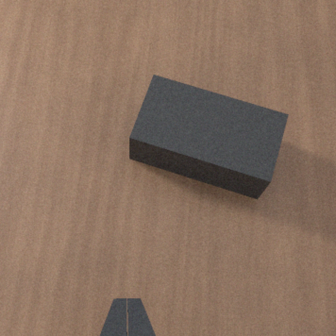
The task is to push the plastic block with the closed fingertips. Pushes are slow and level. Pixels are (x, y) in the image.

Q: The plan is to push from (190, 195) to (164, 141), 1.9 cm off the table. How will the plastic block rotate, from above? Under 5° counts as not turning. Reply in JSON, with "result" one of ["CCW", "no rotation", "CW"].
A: {"result": "CW"}
